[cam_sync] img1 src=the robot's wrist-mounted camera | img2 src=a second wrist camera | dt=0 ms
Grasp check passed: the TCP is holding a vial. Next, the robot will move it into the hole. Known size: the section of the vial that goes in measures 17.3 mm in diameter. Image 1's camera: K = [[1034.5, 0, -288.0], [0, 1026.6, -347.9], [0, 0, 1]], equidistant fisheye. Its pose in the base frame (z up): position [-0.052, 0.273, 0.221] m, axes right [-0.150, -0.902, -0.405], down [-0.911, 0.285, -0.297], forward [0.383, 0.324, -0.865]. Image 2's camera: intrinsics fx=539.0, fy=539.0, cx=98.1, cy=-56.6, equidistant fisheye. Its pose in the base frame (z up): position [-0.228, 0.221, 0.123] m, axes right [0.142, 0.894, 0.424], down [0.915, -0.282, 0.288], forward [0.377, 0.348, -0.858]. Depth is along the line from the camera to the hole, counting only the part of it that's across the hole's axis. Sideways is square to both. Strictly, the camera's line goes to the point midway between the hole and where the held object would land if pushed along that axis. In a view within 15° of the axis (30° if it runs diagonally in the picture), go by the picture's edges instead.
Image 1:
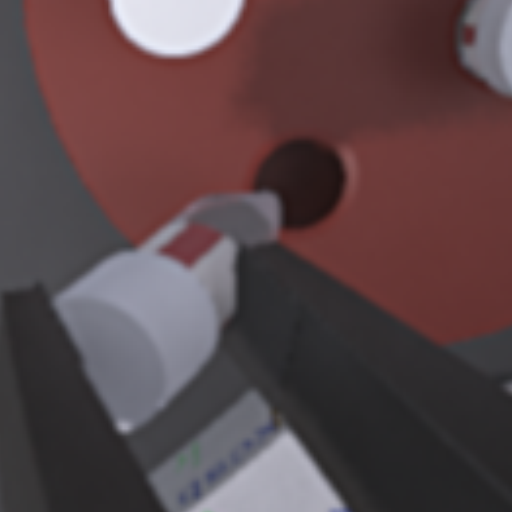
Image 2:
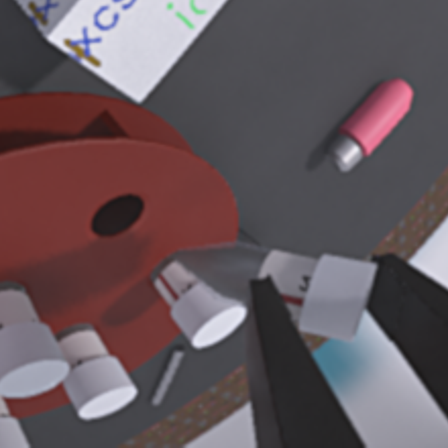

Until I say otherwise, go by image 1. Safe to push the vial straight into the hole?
Not yet. Swing the vial's tail end 29° right and 11° up in the image, pivoting on its tip. Shift the vial 8 mm right and 2 mm down in the image. Then guide it straight in.
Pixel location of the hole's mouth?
[300, 185]
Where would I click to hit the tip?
[266, 204]
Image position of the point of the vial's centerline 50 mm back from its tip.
[107, 353]
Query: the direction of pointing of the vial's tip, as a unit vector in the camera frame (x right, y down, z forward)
[0.79, 0.02, 0.62]
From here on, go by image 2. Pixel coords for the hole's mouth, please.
[119, 218]
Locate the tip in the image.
[177, 255]
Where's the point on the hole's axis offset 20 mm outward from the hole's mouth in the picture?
[152, 264]
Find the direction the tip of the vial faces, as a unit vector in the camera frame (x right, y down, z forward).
[-0.80, -0.01, 0.60]
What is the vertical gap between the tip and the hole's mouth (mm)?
20 mm
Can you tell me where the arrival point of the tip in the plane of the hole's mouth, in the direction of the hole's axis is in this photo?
[143, 212]
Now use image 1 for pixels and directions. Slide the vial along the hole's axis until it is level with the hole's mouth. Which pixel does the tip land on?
[255, 181]
